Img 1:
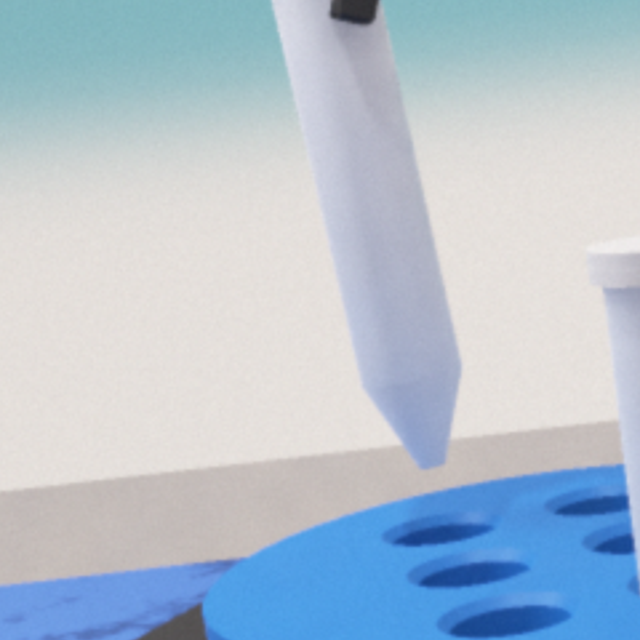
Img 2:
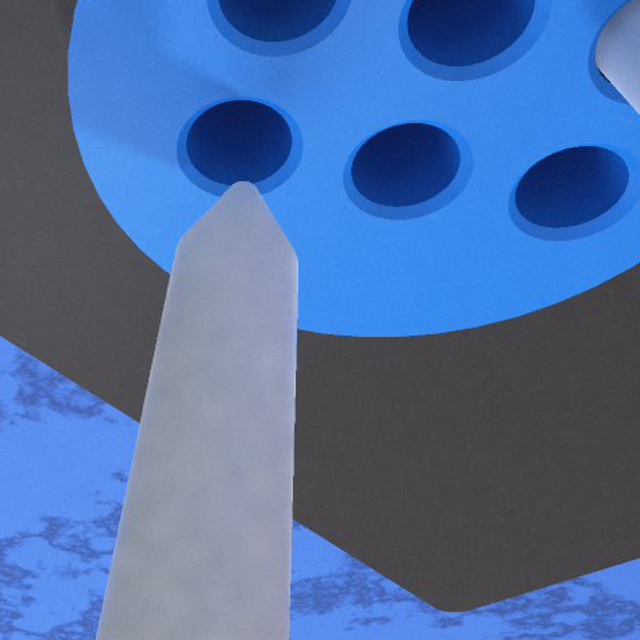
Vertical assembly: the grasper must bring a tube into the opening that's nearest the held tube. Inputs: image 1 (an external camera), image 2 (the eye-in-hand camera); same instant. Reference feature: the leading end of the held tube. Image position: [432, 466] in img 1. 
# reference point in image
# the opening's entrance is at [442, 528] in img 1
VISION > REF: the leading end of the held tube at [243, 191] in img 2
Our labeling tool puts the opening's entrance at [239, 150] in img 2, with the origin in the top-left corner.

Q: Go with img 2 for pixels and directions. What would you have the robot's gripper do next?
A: Tilt the tube's tail end 8 deg right, pivoting on its tip. Then slide it straight in.
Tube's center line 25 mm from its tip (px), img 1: [405, 347]
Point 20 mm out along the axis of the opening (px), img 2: [245, 214]
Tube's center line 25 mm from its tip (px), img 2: [232, 290]
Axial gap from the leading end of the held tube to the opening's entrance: 13 mm
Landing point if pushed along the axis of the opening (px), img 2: [239, 150]
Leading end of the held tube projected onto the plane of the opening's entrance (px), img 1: [442, 528]
